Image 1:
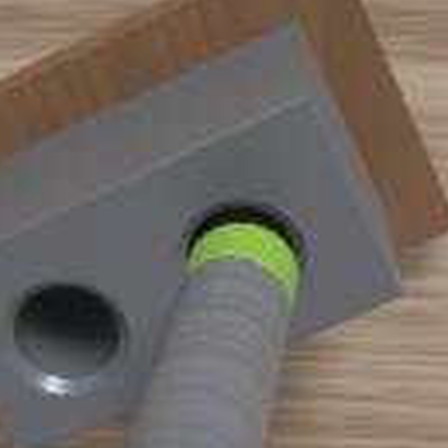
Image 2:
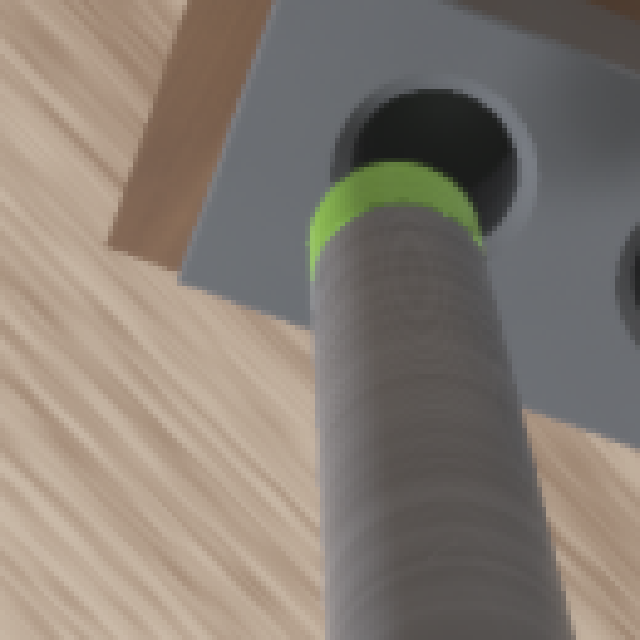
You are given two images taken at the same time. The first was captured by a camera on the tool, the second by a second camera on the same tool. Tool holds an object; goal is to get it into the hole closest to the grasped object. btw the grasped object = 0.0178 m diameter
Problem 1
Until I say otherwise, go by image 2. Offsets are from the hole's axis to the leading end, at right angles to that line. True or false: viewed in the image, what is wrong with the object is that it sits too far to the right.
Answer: False

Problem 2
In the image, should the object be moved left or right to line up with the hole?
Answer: Right

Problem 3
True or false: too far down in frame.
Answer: True

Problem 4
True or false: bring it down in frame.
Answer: False

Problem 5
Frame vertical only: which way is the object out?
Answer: Toward the bottom

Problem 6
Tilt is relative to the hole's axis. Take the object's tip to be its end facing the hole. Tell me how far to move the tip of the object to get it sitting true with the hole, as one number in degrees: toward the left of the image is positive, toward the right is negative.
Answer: -5°

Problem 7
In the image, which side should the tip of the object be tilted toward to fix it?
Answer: Right

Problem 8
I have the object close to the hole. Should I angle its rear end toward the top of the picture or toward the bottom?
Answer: Top

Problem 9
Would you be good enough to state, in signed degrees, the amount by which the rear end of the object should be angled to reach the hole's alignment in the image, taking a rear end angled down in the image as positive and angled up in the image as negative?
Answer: -6°
